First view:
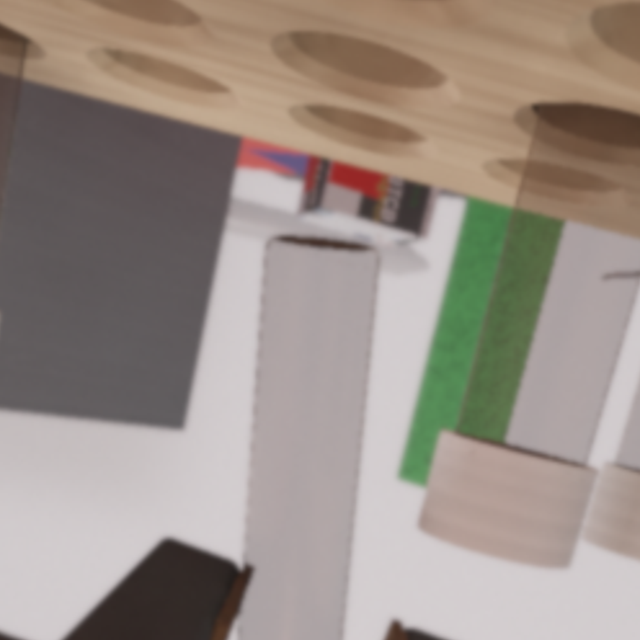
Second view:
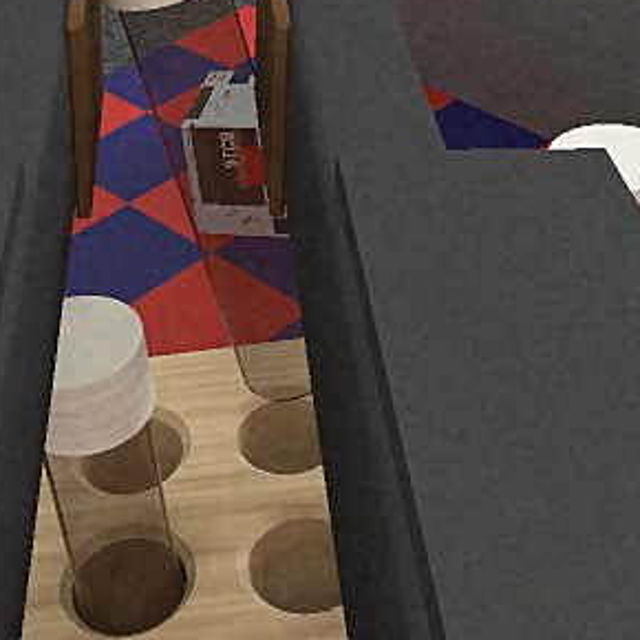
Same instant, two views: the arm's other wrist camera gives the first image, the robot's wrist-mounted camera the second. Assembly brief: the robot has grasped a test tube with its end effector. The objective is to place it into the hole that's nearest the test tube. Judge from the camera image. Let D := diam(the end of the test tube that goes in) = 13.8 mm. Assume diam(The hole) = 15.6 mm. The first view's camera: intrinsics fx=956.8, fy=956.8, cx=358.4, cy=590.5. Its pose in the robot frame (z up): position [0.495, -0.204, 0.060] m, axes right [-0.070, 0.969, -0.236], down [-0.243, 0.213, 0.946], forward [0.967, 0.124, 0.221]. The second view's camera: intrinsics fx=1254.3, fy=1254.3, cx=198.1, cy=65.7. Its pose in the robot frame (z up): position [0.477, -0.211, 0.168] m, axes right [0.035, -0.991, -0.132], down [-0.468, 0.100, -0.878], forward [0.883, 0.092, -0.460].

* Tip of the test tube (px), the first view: (323, 243)
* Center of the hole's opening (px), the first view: (363, 132)
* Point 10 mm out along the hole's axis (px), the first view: (343, 220)
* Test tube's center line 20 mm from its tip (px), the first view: (309, 414)
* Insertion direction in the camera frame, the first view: [0.24, -0.95, -0.22]
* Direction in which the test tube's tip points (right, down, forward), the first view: [0.10, -0.97, -0.24]
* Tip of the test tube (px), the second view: (291, 369)
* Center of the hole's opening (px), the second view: (287, 428)
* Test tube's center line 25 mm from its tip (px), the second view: (246, 228)
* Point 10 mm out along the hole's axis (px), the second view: (280, 376)
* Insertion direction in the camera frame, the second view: [0.13, 0.88, 0.46]
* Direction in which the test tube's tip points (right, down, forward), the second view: [0.27, 0.86, 0.44]
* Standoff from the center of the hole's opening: 13.4 mm
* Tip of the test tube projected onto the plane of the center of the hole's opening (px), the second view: (300, 439)
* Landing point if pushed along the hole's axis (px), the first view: (350, 123)
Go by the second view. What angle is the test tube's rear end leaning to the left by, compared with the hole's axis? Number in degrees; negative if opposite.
8.1
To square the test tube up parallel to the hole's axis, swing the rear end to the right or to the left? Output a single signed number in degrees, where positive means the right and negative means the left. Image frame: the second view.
8.1
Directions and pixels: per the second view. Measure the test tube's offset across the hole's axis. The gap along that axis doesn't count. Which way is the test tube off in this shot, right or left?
It's off to the right.
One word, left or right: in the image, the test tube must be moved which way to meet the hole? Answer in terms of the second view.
left
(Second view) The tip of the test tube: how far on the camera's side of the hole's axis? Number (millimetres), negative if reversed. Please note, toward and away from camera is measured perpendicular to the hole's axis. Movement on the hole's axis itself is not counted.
2.6
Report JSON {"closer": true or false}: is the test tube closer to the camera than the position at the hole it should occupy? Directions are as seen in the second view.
{"closer": true}
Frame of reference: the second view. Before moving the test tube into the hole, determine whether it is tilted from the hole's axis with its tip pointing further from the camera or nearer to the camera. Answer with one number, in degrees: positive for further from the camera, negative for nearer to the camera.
-0.7
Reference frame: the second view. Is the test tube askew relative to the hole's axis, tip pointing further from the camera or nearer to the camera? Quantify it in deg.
Nearer, 0.7°
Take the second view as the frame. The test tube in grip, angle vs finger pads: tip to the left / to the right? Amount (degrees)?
Right, 15.6°
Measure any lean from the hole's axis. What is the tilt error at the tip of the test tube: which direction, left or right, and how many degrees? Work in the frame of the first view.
Left, 8.1°
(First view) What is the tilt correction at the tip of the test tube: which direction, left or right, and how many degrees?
Right, 8.1°
